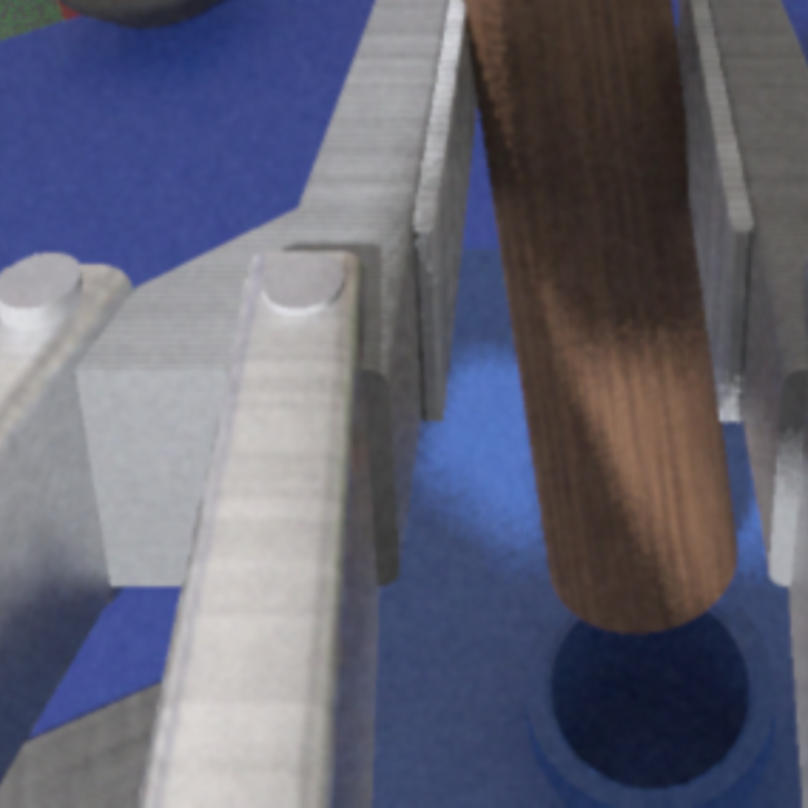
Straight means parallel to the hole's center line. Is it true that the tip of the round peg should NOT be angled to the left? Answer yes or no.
no

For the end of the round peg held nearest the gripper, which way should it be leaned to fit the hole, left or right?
right

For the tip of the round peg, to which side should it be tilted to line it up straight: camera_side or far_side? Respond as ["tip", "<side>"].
["tip", "far_side"]

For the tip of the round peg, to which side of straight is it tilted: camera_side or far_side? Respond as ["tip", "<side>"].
["tip", "camera_side"]

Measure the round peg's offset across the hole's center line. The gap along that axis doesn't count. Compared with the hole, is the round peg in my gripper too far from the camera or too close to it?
It's too far from the camera.

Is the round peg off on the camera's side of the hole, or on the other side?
the other side

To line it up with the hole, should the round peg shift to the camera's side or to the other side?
the camera's side
